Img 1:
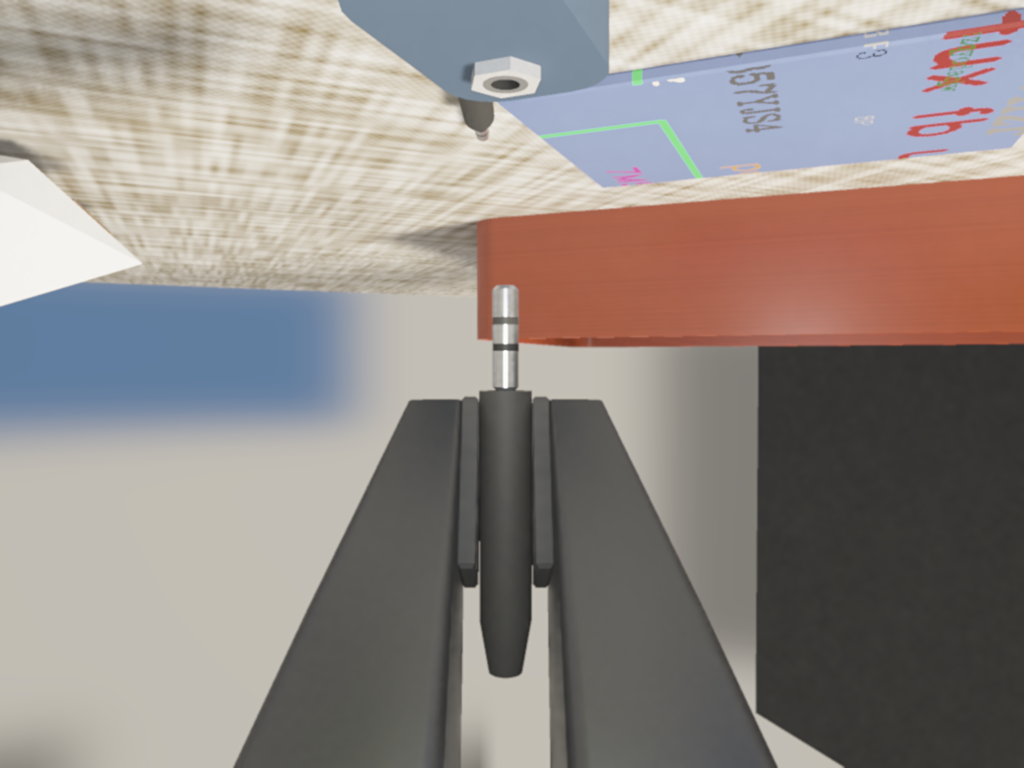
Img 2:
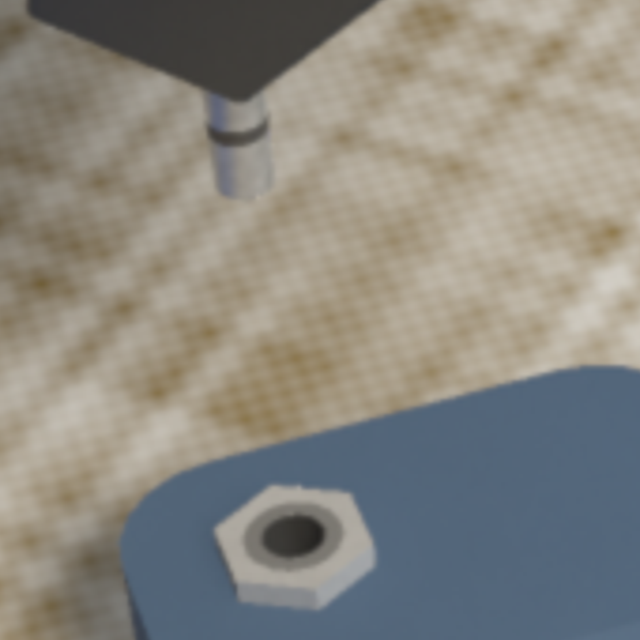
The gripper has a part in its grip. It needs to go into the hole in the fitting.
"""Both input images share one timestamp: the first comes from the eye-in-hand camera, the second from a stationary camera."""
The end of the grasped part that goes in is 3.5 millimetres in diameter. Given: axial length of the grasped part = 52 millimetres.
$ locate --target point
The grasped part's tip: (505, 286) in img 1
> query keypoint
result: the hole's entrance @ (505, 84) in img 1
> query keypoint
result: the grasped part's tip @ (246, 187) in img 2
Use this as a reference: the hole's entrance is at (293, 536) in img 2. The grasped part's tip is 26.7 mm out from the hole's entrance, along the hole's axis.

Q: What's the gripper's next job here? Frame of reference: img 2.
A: It's lined up and straight, so guide it straight in.
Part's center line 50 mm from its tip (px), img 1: (505, 657)
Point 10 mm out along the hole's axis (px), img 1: (505, 160)
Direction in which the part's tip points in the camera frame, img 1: [0.00, -1.00, -0.02]
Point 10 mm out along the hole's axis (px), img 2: (276, 411)
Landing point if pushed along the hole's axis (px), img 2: (293, 536)
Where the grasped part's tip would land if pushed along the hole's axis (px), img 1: (505, 84)
